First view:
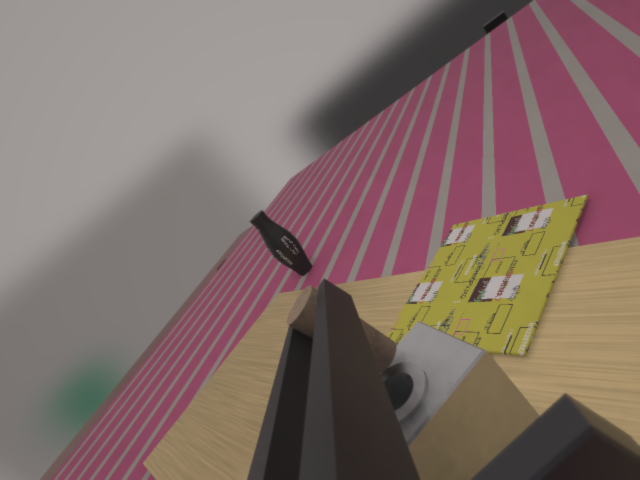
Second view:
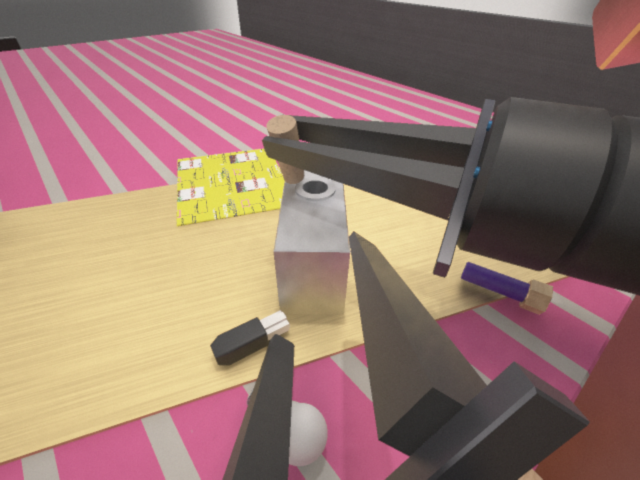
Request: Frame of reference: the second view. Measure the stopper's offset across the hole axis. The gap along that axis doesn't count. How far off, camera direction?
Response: 9 mm too far from the camera.
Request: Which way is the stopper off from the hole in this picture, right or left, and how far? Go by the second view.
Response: Left, 15 mm
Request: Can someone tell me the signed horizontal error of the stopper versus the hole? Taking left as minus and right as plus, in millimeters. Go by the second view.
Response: -15 mm
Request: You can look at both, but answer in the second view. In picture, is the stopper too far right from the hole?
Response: No
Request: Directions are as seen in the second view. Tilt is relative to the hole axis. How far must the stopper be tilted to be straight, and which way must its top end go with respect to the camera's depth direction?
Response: 14 degrees, top end away from the camera
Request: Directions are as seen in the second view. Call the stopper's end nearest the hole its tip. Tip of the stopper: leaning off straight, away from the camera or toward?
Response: Away
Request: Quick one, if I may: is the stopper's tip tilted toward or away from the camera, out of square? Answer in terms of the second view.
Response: Away
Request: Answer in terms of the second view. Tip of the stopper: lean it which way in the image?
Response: Left
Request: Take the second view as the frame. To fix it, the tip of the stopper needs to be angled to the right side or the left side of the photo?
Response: It needs to be angled to the left side.
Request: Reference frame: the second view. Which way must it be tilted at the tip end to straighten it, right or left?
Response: left
